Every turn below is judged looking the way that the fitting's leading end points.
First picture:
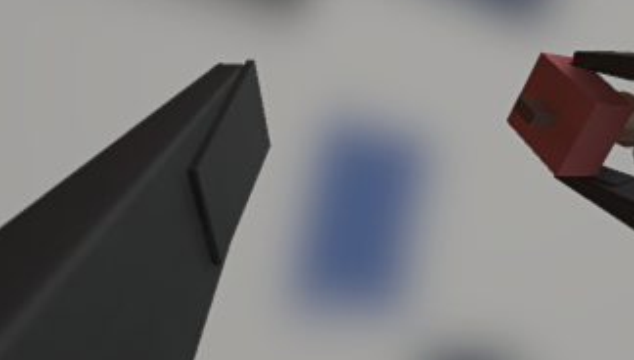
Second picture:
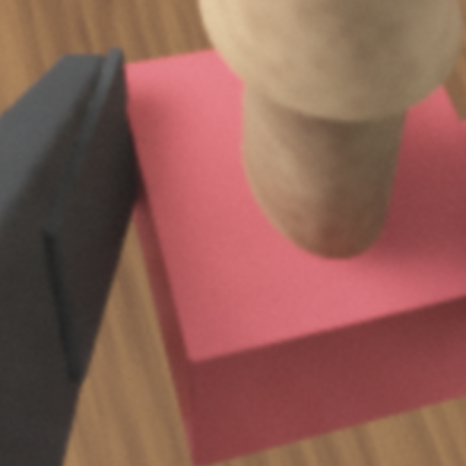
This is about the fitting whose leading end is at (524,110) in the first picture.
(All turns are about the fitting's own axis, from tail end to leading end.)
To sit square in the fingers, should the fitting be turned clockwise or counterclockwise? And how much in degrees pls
Clockwise, 19.6 degrees
